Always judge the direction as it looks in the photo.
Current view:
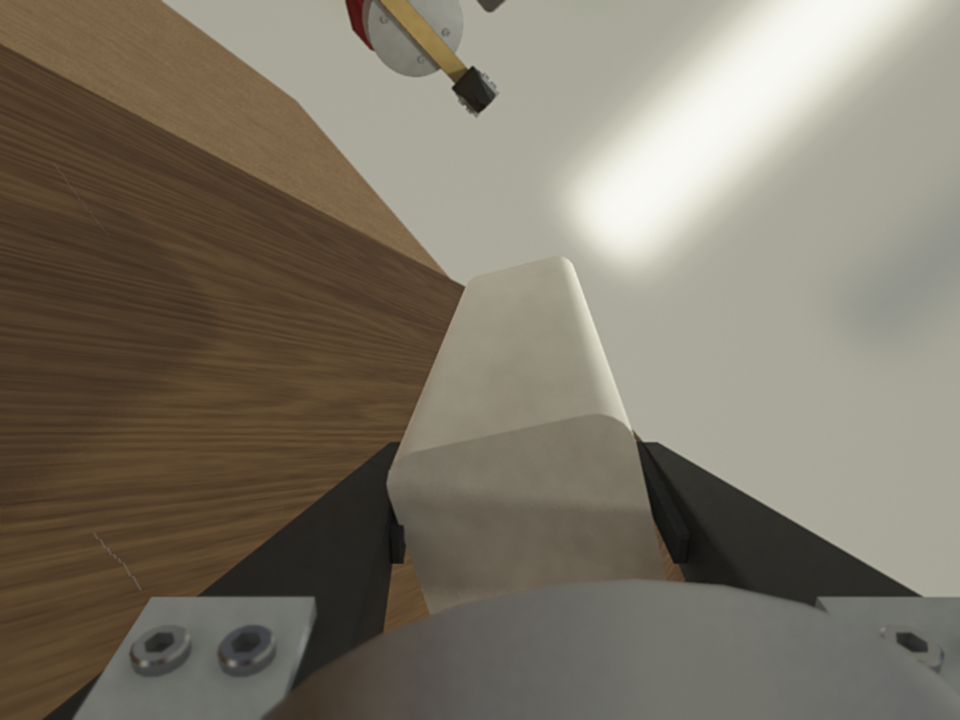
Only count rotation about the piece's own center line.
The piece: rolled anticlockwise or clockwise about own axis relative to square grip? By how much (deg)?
15° anticlockwise
